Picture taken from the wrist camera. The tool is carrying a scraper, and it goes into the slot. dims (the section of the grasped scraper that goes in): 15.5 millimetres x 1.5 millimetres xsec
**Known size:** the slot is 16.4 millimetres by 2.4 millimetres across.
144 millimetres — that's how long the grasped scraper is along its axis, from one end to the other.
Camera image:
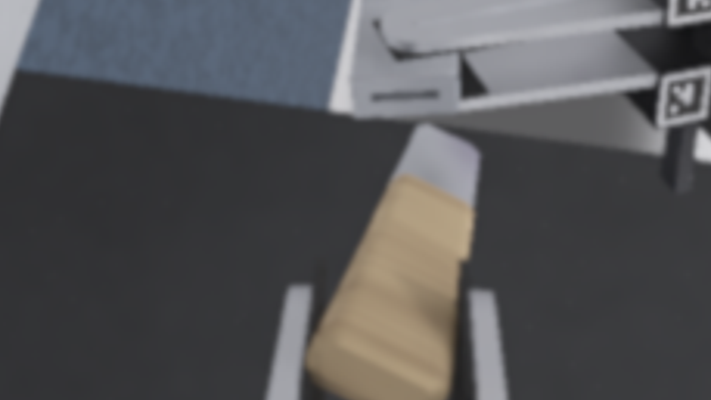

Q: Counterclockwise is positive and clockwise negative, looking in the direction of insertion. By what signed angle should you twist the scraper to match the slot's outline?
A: +28.5°
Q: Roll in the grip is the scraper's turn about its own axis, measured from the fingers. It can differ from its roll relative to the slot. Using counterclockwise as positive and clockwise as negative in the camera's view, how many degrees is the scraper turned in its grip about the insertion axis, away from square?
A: -24.6°
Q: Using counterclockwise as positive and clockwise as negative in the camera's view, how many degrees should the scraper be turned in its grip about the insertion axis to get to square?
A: +24.6°
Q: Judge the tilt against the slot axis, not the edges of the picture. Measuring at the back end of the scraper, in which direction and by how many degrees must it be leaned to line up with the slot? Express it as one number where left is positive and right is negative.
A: -4.0°
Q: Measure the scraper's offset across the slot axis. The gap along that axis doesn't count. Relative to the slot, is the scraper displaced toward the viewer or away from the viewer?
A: Away from the viewer
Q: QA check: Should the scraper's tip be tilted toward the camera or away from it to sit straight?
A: The tip should be tilted 23.6° toward the camera.
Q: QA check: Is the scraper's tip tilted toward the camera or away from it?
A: The tip is tilted 23.6° away from the camera.
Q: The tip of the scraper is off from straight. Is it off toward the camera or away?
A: away
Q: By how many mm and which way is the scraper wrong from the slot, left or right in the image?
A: 10.7 mm right
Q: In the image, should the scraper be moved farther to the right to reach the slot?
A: No
